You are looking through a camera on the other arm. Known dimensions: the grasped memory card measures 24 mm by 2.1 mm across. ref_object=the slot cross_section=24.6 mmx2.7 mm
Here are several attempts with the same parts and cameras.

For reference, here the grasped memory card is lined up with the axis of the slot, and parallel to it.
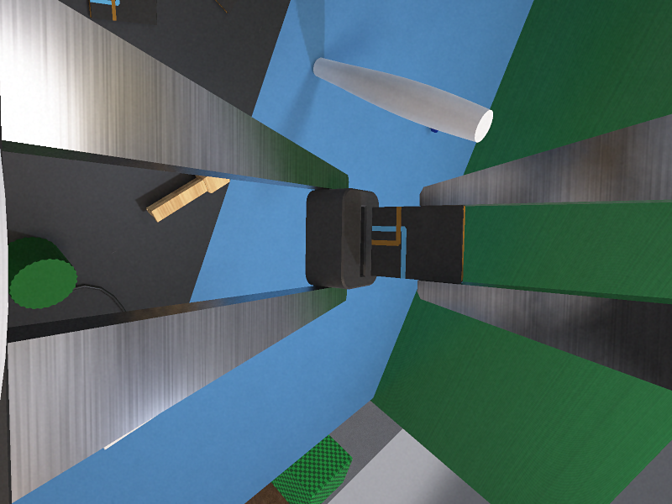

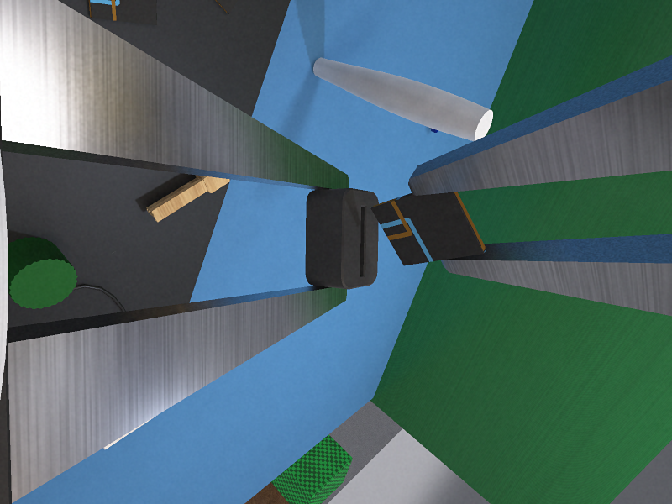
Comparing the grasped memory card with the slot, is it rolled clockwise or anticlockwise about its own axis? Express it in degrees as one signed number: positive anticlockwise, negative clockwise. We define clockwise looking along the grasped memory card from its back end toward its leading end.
31
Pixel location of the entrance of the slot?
(363, 241)

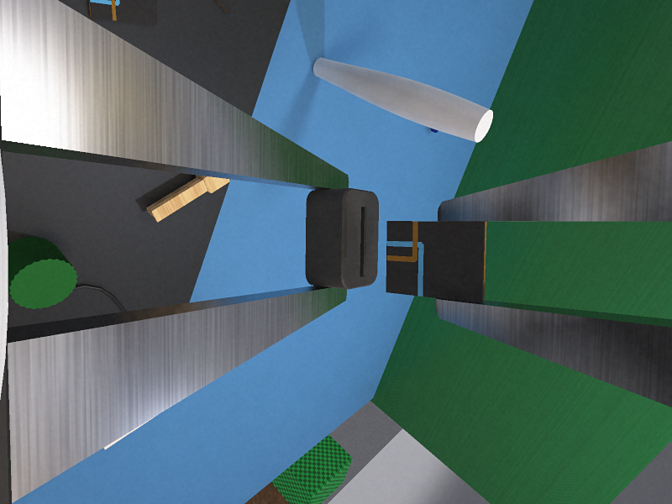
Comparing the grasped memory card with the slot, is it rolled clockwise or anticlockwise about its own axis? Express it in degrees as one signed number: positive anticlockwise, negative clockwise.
1
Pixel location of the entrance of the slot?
(363, 241)
